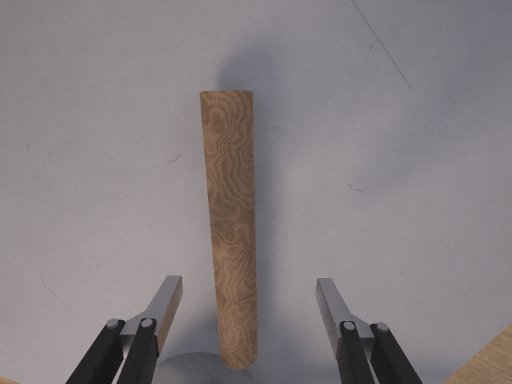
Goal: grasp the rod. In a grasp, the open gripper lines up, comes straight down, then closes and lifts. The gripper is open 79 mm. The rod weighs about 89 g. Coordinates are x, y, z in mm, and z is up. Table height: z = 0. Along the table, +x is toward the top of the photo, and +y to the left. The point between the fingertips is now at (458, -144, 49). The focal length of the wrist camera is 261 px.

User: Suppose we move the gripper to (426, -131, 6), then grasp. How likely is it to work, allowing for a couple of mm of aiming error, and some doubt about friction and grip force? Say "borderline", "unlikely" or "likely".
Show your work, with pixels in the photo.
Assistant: Open fingertips: (184, 283) and (285, 285)
Their height above the table: 6 mm
Way in: clear.
The fingers overlap it by 24 mm from their tips.
Width at the pads: 30 mm
Once gripped, the pads press on it head-on.
Weight: about 89 g
Center of mass: (233, 244), 40 mm horizontally from the middle of where it's gripped
The pads can hold that.
Answer: likely
